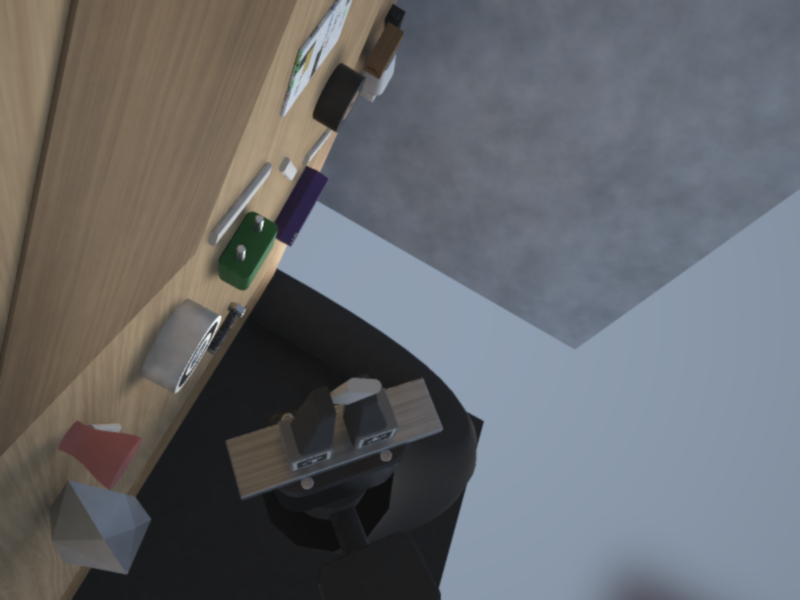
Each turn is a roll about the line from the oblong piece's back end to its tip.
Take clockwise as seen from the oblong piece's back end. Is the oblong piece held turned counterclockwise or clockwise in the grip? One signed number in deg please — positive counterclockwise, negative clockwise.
+21

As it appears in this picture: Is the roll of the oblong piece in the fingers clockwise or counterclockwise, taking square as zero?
clockwise
